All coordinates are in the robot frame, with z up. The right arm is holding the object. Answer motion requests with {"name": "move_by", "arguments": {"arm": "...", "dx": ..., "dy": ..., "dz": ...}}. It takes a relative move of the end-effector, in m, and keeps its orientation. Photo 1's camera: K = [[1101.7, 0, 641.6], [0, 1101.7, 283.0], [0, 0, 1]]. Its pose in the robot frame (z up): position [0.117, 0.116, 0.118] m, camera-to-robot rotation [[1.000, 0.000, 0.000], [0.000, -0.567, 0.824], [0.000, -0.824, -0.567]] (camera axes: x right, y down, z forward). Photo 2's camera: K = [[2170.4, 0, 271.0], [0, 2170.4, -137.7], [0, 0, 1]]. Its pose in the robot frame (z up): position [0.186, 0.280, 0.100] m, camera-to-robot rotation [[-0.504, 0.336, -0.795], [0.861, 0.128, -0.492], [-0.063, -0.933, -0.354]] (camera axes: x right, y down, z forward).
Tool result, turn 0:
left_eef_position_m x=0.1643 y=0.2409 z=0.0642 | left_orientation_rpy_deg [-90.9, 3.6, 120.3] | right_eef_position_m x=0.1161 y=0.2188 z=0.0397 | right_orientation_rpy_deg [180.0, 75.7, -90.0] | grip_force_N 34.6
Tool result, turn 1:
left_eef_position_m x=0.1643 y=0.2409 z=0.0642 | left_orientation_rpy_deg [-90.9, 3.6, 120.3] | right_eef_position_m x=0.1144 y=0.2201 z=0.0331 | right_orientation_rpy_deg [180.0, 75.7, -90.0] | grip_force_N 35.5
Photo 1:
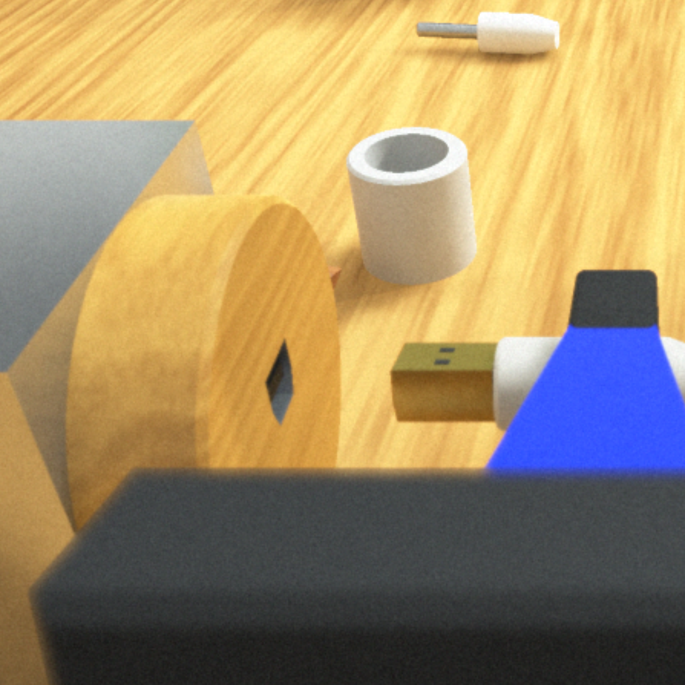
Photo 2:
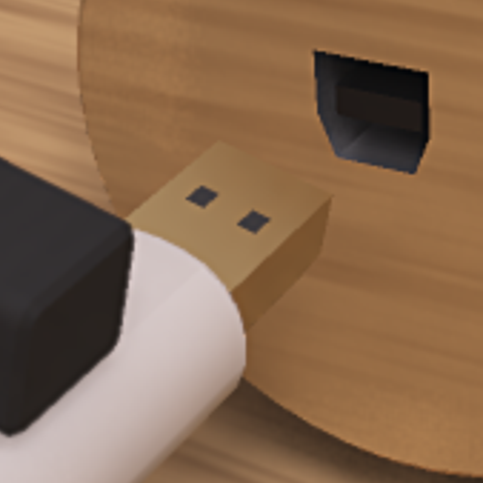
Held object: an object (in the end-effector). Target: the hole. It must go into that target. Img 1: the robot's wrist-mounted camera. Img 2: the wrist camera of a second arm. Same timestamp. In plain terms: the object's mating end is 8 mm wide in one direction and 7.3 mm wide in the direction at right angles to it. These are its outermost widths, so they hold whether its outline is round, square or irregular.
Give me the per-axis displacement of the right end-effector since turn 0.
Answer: x=-0.0017 y=0.0013 z=-0.0066
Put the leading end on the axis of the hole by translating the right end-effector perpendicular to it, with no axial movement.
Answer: {"name": "move_by", "arguments": {"arm": "right", "dx": 0.0000, "dy": -0.0002, "dz": 0.0000}}
